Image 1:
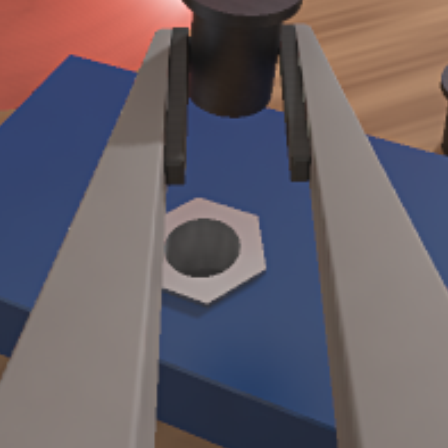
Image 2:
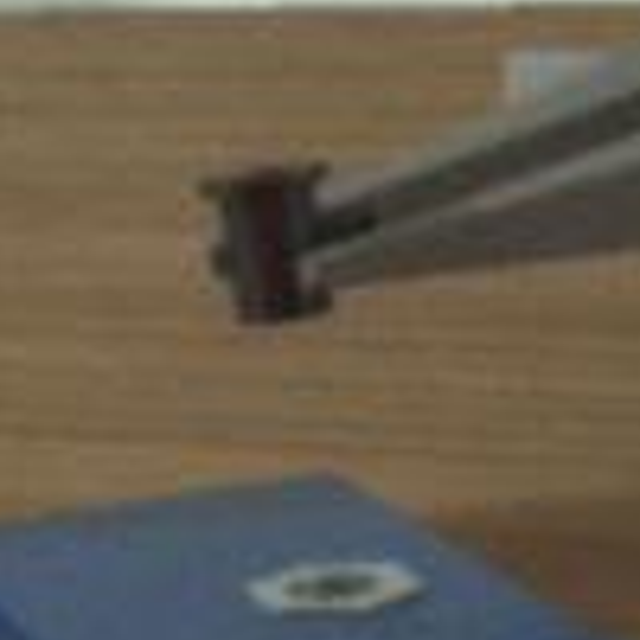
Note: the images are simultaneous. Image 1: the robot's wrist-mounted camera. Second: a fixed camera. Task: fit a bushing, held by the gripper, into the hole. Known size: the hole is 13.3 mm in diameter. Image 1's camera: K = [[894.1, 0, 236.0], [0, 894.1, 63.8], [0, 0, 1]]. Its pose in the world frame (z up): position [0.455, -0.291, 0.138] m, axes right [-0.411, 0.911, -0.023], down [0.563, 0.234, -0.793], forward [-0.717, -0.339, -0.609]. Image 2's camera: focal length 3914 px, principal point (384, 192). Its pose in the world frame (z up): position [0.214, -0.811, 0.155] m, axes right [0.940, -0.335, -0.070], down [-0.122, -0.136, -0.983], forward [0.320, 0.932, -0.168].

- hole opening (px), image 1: (202, 247)
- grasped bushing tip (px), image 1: (229, 89)
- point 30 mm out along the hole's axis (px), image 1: (193, 115)
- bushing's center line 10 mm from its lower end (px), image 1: (235, 35)
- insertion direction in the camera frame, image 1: [0.02, 0.79, 0.61]
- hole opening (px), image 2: (334, 586)
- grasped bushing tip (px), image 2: (286, 318)
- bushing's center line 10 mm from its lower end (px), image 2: (274, 242)
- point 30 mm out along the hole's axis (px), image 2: (318, 361)
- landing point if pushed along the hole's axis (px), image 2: (306, 579)
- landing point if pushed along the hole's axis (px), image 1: (234, 247)
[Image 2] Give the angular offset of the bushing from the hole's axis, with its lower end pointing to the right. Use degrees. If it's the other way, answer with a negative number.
5
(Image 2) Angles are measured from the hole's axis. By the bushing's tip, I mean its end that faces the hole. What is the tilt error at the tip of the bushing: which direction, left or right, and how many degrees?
Right, 5°
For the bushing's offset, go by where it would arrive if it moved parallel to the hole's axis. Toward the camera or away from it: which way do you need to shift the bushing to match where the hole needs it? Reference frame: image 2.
Toward
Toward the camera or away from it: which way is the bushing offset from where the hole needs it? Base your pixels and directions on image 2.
Away
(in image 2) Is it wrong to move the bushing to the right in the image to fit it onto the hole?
No
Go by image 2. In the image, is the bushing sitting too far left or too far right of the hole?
Left
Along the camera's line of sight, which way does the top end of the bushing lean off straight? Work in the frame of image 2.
Away from the camera
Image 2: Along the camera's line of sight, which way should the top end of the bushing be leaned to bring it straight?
Toward the camera
